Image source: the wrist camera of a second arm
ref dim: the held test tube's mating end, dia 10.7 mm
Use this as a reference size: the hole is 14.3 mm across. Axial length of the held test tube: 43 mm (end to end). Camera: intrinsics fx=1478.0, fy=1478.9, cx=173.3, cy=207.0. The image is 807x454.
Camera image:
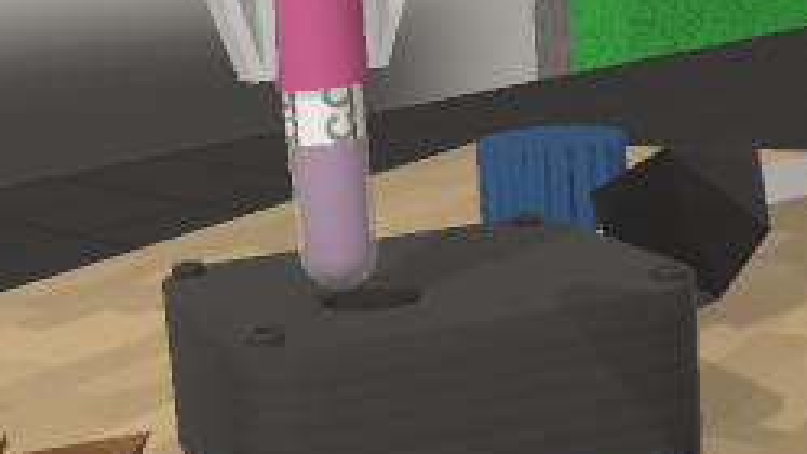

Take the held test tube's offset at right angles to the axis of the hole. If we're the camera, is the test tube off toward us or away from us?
toward us
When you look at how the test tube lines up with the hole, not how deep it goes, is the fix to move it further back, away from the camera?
Yes
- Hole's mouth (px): (371, 296)
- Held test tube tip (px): (342, 286)
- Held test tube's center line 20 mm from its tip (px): (327, 144)
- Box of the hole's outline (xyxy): [320, 283, 423, 309]
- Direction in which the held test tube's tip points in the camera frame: [0.12, 0.97, 0.20]
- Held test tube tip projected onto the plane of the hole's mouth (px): (343, 303)
